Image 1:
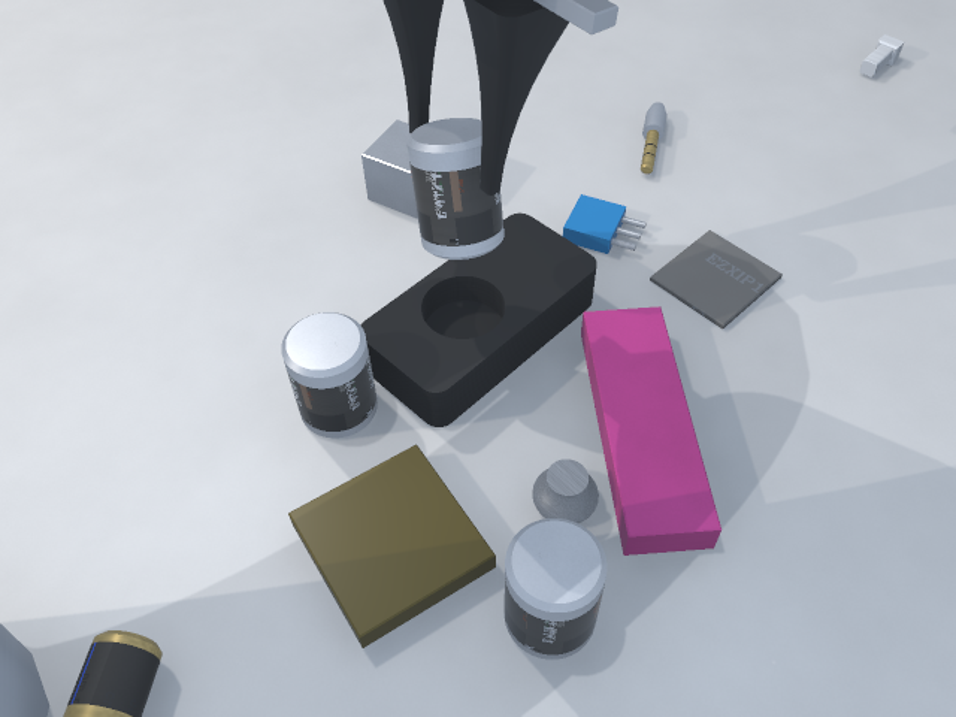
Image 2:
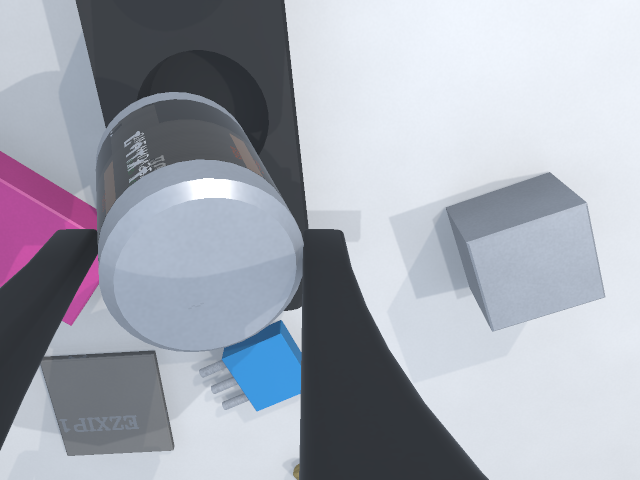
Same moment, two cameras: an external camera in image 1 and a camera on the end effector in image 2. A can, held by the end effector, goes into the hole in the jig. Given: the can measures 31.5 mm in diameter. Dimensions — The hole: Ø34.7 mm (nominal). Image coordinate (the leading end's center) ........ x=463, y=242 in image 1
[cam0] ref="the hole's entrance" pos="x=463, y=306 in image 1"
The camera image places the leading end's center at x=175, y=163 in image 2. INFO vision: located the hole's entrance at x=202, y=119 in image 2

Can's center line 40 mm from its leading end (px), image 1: x=451, y=141
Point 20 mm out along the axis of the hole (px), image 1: x=461, y=272
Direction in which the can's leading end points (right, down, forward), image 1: [0.10, 0.83, 0.55]
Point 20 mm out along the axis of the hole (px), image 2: x=188, y=138
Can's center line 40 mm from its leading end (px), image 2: x=204, y=265
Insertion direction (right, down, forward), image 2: [0.00, -0.41, 0.91]
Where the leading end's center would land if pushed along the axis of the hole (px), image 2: x=202, y=124
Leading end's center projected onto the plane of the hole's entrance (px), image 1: x=466, y=305
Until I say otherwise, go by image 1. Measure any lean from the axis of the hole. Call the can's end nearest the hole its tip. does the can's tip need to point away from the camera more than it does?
yes
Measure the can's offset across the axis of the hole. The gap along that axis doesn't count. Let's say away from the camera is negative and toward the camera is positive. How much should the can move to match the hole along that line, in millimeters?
+0.7 mm
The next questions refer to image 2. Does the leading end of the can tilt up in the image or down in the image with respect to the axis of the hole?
Up
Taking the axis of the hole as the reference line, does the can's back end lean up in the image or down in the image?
Down
